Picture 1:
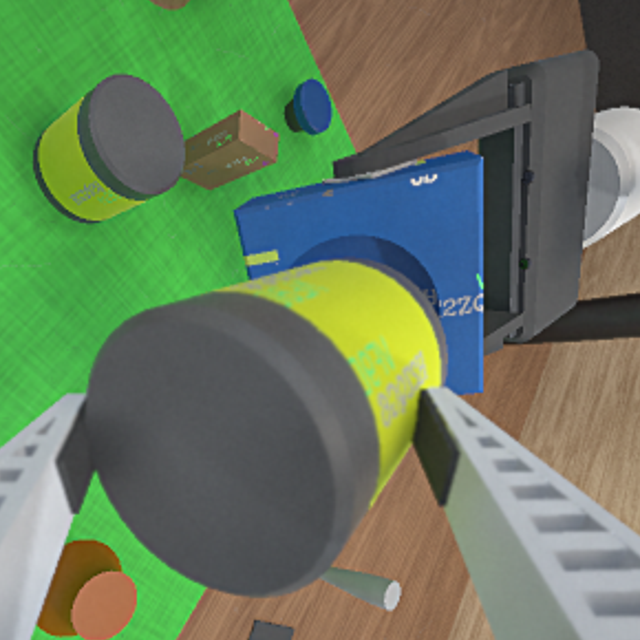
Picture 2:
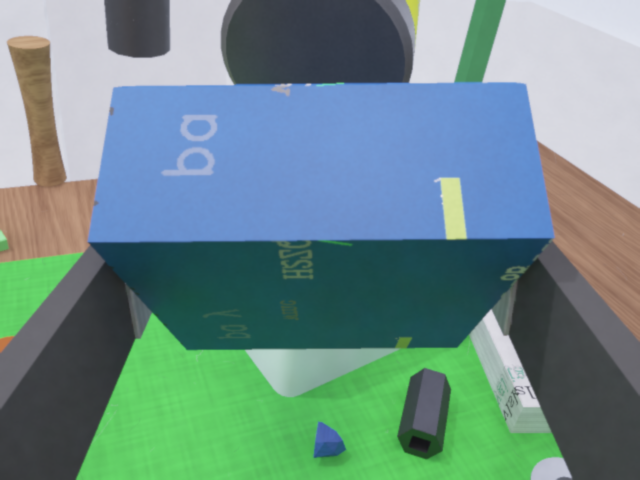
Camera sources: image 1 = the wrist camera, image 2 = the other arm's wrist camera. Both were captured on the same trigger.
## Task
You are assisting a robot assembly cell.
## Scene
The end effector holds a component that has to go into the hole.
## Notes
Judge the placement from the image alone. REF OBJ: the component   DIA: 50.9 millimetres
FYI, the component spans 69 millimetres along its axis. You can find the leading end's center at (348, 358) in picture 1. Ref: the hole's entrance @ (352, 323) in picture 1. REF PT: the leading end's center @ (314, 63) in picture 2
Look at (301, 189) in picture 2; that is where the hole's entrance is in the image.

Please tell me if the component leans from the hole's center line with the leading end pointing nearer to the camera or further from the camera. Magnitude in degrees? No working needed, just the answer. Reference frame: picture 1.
6 degrees further
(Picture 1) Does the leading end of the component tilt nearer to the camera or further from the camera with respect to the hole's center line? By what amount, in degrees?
6 degrees further
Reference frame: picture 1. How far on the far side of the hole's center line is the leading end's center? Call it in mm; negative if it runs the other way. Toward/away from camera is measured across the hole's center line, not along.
-3
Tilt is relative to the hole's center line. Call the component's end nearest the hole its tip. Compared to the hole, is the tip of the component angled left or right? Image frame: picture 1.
Right.
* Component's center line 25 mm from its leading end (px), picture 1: (309, 387)
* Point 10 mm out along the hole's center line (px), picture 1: (351, 333)
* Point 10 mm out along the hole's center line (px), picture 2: (301, 153)
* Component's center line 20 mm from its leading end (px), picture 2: (326, 23)
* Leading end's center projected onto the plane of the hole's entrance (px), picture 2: (314, 187)
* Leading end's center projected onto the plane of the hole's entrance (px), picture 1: (353, 313)
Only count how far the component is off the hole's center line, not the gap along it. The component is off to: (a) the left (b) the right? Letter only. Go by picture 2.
b
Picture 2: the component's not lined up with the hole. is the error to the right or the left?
to the right
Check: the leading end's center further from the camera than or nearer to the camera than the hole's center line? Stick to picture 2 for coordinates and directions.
Nearer
